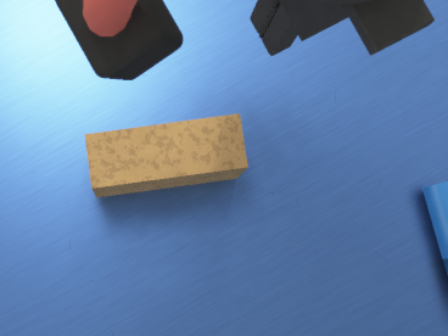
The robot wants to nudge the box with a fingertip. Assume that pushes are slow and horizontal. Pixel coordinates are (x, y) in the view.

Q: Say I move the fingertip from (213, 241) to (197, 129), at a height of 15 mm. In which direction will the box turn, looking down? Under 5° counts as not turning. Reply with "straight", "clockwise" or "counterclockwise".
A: counterclockwise
